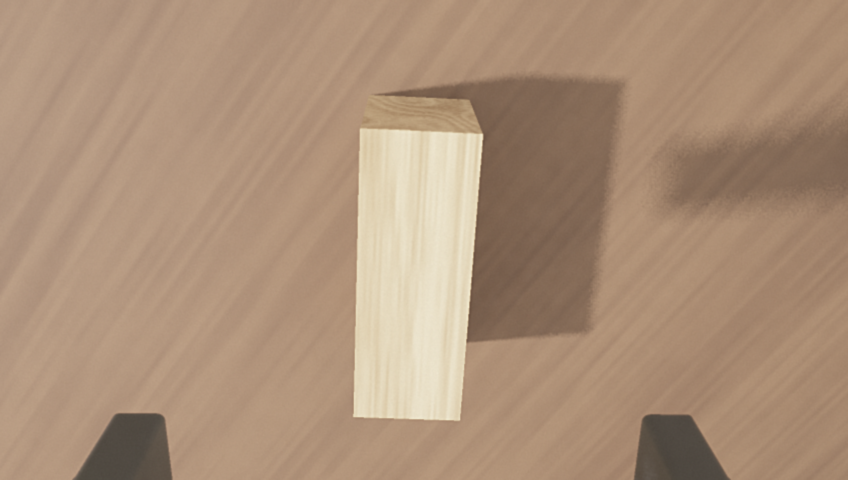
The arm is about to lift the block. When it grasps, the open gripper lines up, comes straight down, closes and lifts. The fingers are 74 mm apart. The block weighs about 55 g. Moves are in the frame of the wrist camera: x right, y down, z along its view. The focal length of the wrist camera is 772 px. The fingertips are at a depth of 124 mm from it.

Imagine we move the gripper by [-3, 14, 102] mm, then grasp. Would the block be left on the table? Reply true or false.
true

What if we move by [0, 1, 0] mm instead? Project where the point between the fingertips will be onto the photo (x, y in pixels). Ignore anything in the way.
[404, 470]

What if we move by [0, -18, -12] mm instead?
[402, 367]

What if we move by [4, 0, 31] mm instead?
[427, 418]
